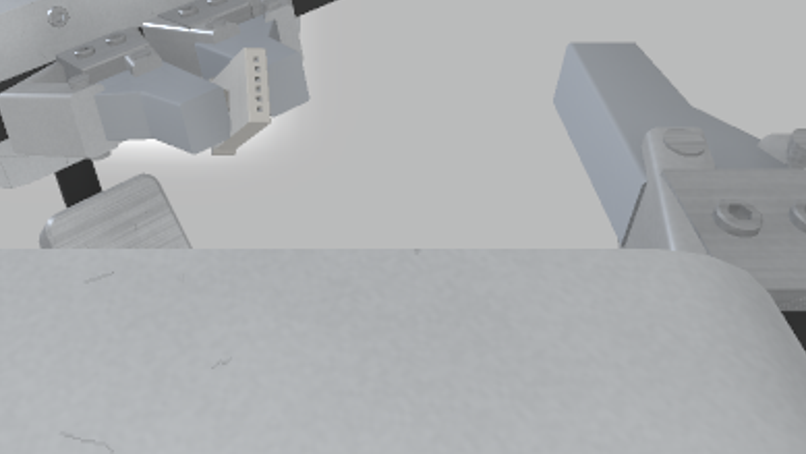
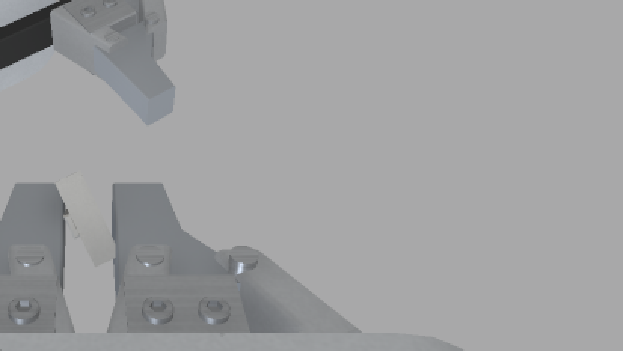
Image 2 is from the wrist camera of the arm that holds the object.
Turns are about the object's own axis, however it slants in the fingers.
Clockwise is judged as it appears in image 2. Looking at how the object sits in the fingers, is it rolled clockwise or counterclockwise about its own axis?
Counterclockwise

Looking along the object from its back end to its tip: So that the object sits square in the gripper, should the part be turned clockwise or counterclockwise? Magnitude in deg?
Clockwise, 25 degrees

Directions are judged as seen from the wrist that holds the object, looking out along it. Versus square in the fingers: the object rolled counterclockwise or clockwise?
Counterclockwise
